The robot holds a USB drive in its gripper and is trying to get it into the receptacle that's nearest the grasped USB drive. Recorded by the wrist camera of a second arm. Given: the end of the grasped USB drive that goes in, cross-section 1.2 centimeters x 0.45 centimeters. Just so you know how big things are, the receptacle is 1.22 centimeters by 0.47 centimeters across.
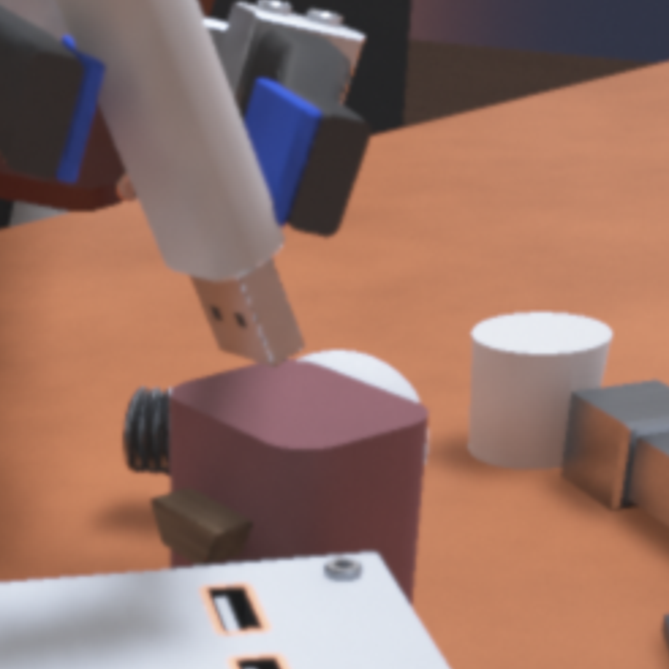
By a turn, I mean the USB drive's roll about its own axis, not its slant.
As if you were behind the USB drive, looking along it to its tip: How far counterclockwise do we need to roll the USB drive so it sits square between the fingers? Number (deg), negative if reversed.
-22
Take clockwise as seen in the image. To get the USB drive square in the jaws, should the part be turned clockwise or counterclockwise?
clockwise
